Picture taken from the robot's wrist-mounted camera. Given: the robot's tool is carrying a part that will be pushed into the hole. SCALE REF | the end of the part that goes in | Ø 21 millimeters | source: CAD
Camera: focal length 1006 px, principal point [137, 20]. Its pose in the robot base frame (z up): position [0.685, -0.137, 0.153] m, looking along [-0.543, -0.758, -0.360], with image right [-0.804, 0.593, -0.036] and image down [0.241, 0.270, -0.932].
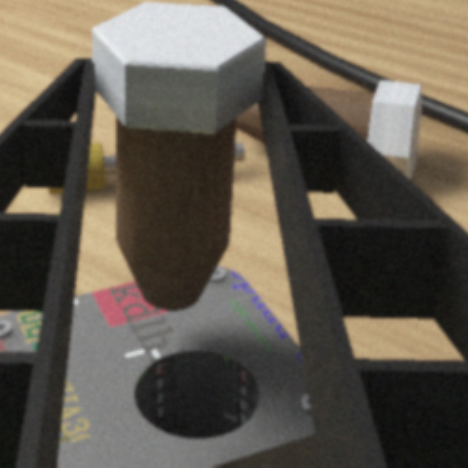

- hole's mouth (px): [196, 392]
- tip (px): [171, 291]
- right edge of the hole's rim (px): [259, 391]
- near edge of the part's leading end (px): [171, 311]
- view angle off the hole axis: 49°
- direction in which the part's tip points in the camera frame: [-0.01, 0.92, 0.39]
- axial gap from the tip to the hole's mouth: 11.1 mm
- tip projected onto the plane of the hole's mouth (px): [172, 339]
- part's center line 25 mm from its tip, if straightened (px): [167, 174]

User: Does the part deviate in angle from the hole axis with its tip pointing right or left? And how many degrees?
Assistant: 3° left

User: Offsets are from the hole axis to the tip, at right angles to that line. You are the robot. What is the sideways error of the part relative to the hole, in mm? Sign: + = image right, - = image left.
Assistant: -4.3 mm

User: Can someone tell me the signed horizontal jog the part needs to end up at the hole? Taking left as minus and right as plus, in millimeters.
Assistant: +4.3 mm

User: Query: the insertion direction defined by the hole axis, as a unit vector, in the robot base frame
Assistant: [0.00, 0.00, -1.00]

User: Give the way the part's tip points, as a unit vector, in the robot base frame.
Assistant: [0.02, -0.06, -1.00]

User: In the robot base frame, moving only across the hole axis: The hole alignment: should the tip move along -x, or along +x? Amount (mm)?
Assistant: 5.5 mm +x

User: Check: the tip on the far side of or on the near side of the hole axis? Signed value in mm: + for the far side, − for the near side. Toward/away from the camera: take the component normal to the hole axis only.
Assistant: 14.3

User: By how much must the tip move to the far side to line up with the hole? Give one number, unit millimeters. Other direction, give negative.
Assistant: -14.3

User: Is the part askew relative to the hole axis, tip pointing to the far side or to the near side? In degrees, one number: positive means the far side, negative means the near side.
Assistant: 2
